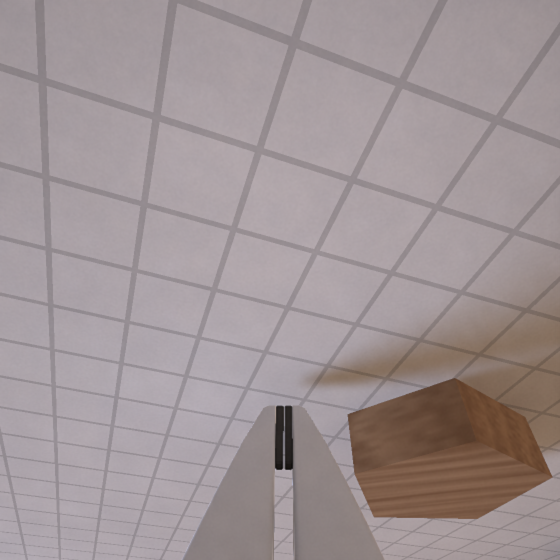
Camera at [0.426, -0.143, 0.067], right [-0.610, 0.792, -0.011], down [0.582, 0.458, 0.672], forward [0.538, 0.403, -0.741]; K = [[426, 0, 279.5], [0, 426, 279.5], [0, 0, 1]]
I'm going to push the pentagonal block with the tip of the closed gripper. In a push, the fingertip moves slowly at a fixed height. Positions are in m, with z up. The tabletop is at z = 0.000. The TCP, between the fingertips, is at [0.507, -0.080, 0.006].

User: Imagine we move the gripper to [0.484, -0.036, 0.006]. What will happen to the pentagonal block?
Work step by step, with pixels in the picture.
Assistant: The push goes from [284, 409] to [456, 428].
In the picture, it goes mostly right.
The center of mass is at [436, 458]. Projected to the push's height, it's at [434, 448].
The push's line passes above the center of mass.
Pushing right, above the center of mass, turns it clockwise.
Answer: It slides, and turns clockwise by about 35° (seen from above).
